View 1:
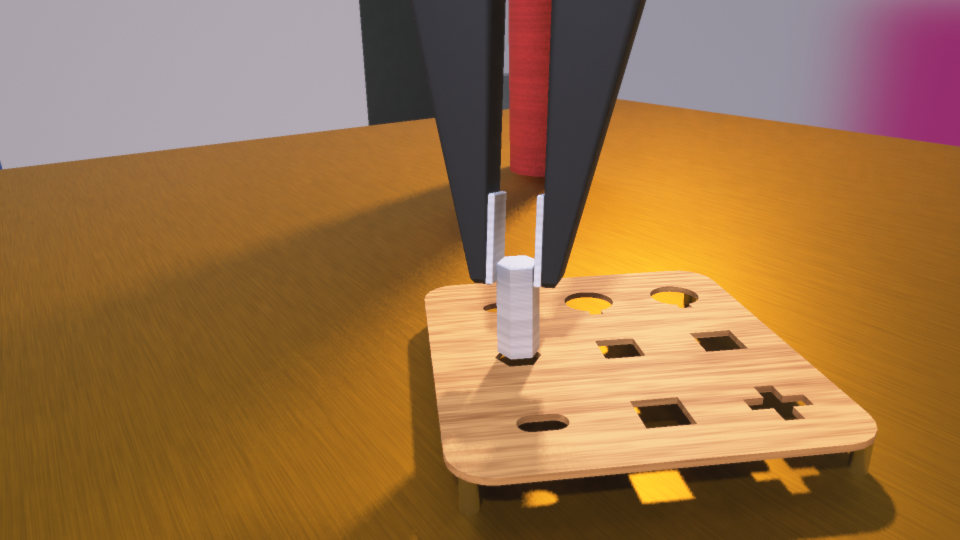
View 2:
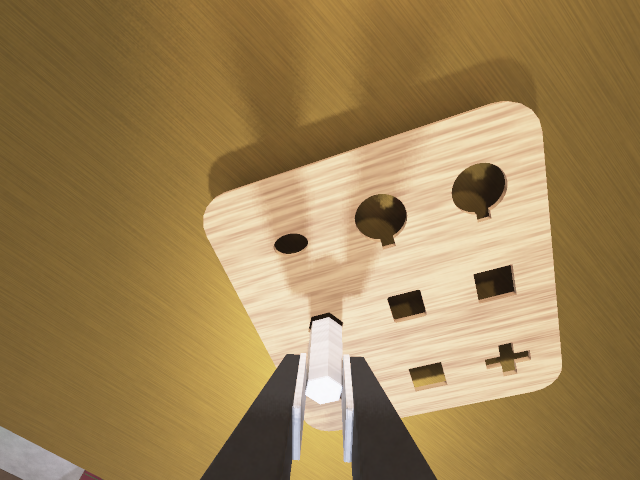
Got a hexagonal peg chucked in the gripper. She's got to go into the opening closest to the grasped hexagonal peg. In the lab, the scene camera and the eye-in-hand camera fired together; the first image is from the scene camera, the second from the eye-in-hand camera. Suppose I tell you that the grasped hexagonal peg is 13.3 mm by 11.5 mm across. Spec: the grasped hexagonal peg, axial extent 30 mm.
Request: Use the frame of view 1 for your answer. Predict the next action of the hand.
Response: It's lined up and straight, so slide it straight in.
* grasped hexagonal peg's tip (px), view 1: (518, 350)
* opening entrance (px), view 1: (518, 356)
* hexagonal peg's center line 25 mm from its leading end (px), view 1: (518, 276)
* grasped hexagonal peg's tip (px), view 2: (325, 329)
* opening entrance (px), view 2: (325, 327)
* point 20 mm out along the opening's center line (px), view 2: (324, 364)
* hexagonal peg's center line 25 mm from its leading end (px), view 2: (324, 379)
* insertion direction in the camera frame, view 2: [0.03, -0.45, 0.89]
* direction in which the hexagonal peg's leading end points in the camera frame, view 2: [0.03, -0.45, 0.89]
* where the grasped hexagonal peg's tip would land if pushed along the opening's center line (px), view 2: (325, 326)
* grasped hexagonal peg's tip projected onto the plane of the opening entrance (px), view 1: (518, 355)
